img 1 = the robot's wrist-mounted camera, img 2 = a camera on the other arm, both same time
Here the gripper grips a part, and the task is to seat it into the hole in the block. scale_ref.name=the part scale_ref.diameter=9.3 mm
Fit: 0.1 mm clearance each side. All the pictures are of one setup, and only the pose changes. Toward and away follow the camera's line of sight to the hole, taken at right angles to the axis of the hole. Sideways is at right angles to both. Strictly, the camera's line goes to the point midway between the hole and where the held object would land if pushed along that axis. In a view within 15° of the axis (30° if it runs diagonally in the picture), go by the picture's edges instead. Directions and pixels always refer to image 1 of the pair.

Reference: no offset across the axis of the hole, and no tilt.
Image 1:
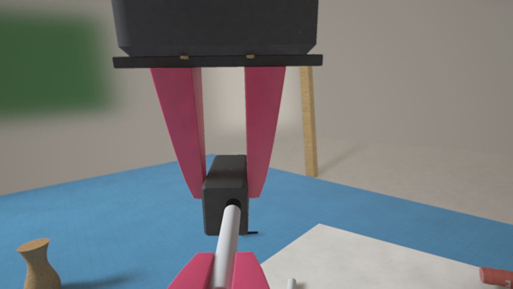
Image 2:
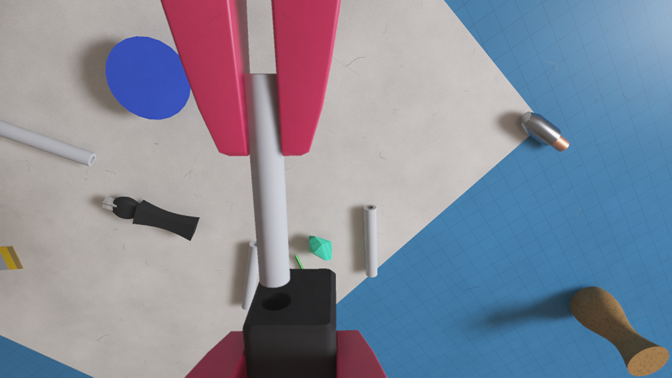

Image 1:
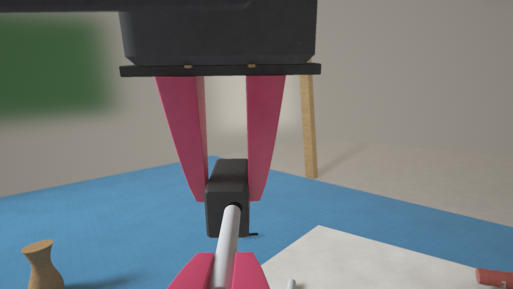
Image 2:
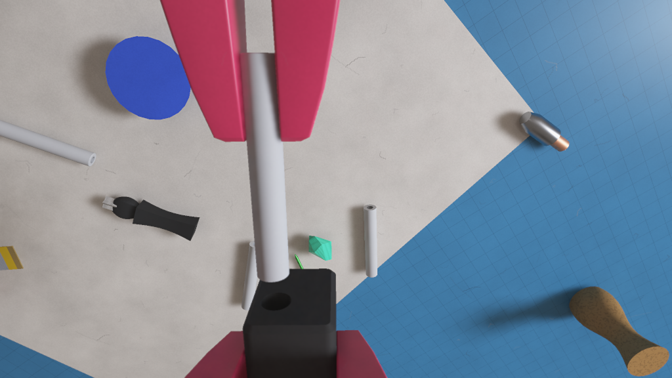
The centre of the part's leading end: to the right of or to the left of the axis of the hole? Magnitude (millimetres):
1.2 mm left
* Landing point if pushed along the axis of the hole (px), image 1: (233, 202)
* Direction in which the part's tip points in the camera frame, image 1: [-0.01, -0.27, 0.96]

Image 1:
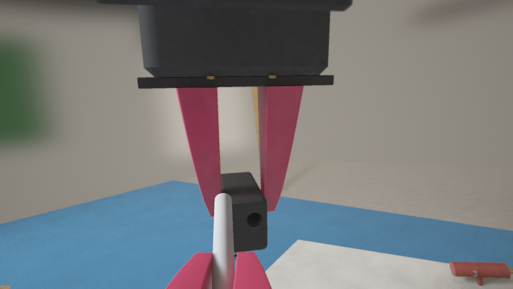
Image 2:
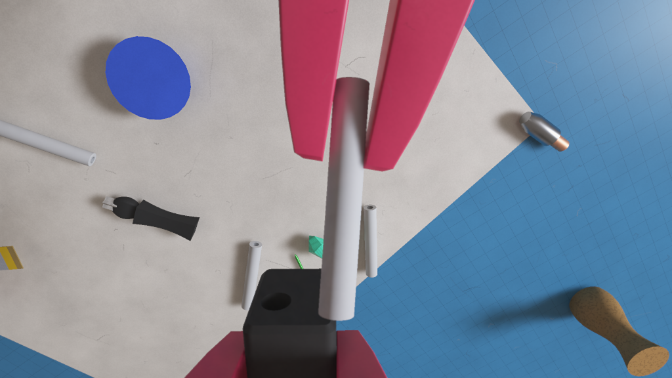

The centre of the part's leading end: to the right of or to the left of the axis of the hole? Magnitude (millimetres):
14.1 mm left
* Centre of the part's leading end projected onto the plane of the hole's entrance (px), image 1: (222, 194)
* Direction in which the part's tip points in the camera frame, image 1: [-0.11, -0.48, 0.87]

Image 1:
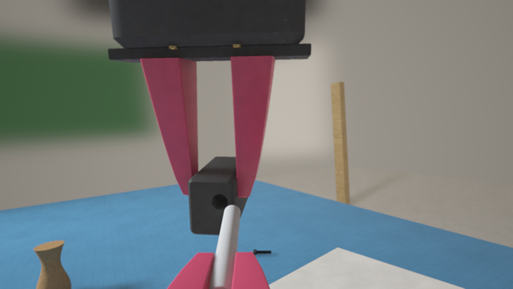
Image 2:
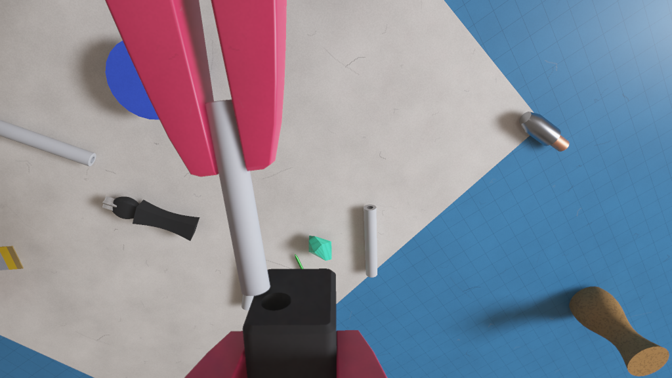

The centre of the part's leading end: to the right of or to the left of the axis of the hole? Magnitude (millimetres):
9.3 mm right
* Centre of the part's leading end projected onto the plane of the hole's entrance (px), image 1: (232, 211)
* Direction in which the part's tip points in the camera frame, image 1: [-0.01, -0.27, 0.96]
